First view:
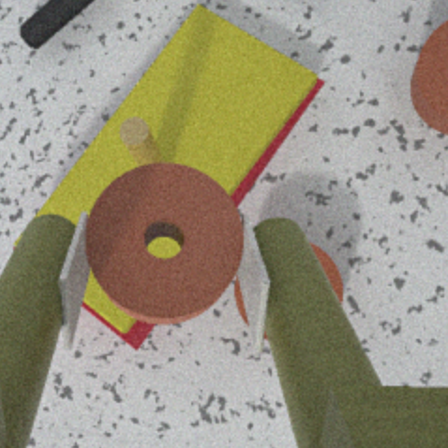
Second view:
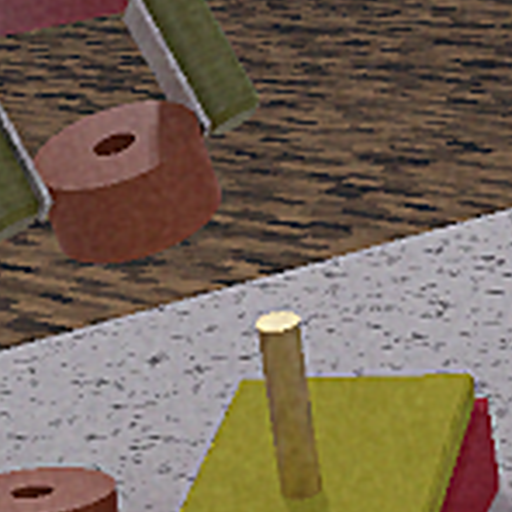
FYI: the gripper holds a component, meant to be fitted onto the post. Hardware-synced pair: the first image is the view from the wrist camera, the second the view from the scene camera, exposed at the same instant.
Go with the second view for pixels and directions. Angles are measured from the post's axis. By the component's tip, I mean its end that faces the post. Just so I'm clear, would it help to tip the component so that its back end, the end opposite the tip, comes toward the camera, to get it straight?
No
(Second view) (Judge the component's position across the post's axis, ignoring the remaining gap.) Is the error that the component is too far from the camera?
Yes
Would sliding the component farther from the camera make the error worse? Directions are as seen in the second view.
Yes
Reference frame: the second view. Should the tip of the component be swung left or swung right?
It should be swung left.
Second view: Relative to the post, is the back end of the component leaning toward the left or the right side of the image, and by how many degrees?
Toward the left side, 9 degrees
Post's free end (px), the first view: (133, 131)
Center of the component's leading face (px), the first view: (163, 254)
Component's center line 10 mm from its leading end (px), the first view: (164, 245)
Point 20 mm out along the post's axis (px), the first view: (116, 100)
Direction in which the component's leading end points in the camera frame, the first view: [0.01, 0.19, 0.98]
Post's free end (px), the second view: (277, 321)
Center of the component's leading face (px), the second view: (140, 218)
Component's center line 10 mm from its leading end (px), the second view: (125, 177)
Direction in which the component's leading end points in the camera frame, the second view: [0.26, 0.85, 0.45]
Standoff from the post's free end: 13 mm
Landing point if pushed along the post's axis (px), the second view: (149, 275)
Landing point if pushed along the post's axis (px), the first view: (171, 263)
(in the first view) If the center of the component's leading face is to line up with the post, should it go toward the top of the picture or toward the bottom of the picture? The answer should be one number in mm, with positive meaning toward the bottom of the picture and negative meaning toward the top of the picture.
-39
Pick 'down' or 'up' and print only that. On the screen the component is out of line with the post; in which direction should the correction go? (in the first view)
up
